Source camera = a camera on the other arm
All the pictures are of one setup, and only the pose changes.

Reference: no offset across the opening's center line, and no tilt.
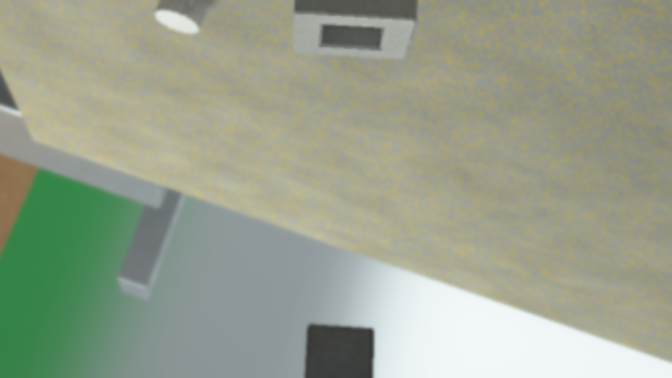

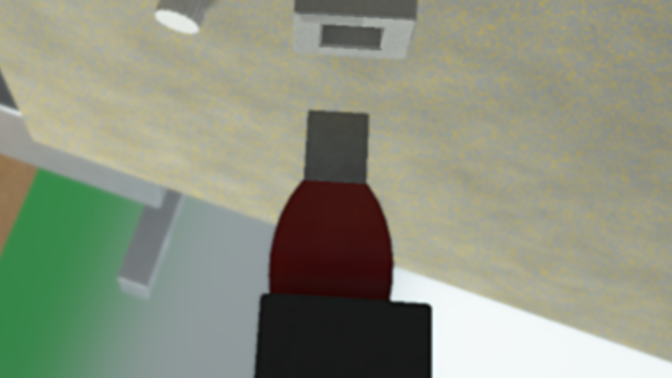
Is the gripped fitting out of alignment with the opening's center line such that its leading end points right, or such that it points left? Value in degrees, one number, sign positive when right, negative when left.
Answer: 0

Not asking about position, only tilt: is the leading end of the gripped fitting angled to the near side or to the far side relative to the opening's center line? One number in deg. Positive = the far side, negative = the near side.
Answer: -2

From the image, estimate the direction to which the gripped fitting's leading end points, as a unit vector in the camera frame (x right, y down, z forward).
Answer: [0.06, -0.93, 0.37]

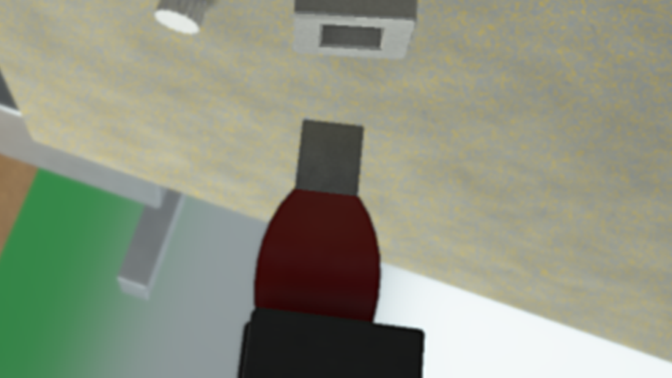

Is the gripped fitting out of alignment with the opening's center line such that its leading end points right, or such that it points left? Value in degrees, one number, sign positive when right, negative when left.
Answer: 3

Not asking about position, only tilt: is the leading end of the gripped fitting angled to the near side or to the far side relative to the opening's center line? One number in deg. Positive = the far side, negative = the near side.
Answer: 0

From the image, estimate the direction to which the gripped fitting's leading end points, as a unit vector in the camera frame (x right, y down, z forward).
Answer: [0.11, -0.91, 0.41]

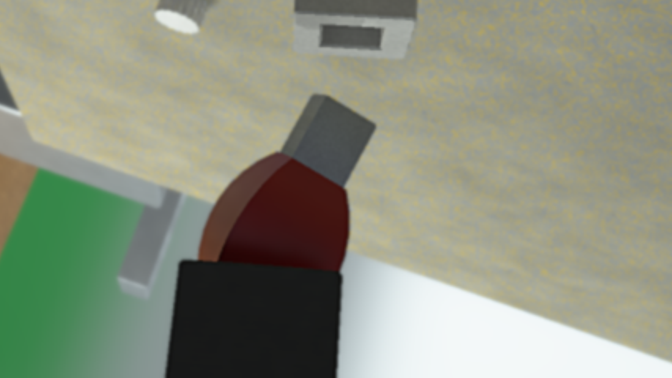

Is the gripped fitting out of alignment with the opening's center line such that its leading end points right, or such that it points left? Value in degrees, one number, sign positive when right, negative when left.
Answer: 26

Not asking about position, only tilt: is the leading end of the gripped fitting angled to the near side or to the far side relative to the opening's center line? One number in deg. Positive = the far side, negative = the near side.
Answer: -10

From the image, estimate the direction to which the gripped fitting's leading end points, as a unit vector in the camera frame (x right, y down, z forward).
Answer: [0.49, -0.85, 0.20]

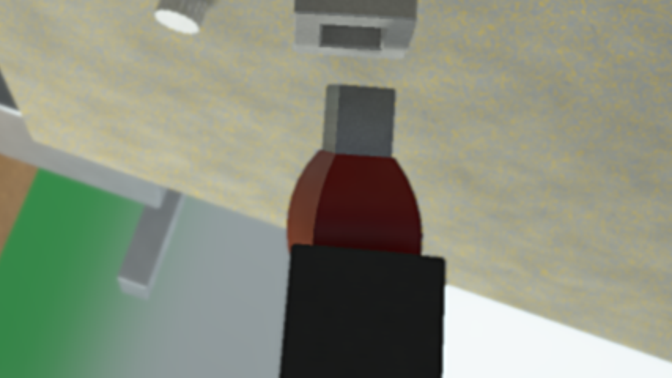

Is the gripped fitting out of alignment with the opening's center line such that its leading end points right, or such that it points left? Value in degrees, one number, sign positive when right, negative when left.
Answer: 1

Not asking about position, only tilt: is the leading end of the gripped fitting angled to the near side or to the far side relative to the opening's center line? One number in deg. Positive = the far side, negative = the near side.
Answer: -16

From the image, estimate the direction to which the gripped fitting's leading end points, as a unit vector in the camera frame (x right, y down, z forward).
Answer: [0.07, -0.99, 0.14]

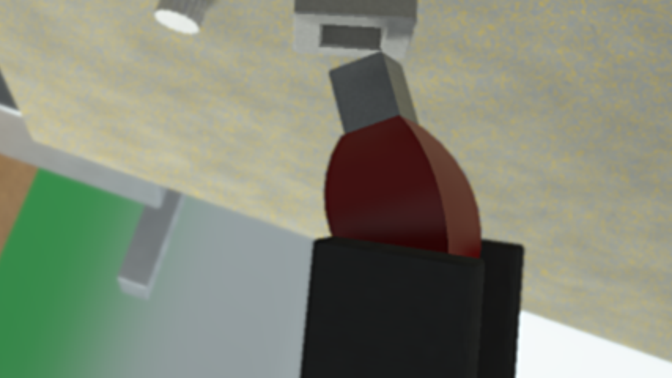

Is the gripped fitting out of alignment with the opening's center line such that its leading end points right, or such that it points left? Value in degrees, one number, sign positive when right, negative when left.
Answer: -17

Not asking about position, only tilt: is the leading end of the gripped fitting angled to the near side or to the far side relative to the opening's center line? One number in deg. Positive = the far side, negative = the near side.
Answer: 0

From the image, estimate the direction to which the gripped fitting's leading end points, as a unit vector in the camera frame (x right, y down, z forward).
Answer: [-0.23, -0.88, 0.41]

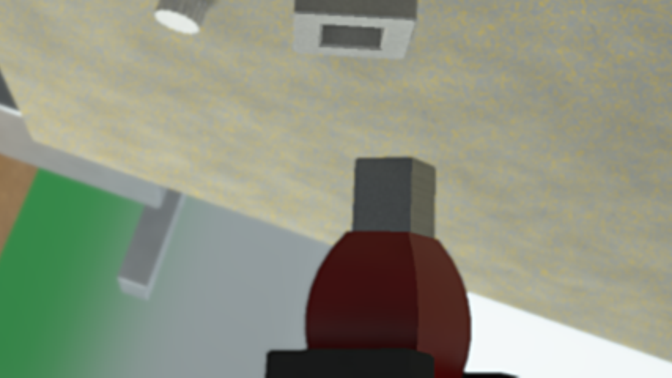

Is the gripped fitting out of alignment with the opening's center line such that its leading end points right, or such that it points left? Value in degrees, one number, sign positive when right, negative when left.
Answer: 0

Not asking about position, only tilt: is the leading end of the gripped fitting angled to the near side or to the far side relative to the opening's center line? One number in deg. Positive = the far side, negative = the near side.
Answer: -4

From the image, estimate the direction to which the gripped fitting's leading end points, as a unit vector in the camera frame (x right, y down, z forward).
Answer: [0.06, -0.94, 0.34]
